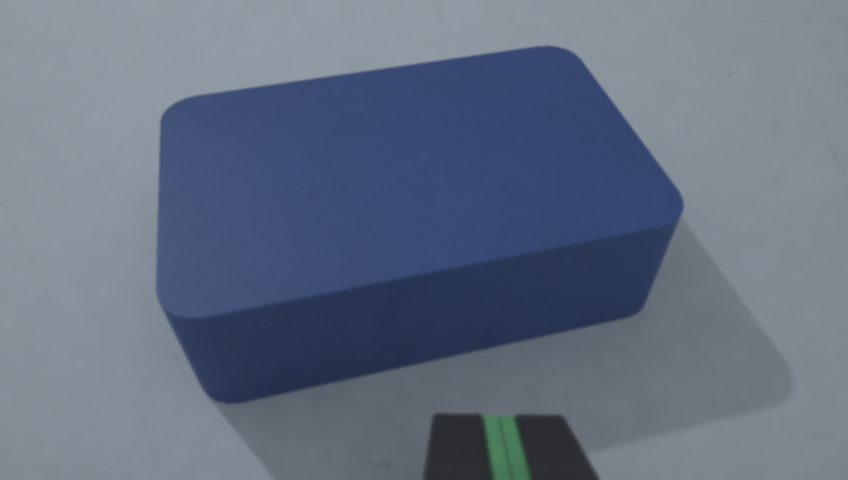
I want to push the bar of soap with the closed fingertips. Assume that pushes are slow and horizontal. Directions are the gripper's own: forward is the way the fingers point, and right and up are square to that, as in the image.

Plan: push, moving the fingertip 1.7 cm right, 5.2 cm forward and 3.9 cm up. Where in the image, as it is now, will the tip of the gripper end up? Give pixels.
[557, 183]

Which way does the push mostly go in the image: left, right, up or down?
up

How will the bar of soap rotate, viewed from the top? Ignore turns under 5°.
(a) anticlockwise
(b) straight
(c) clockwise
a
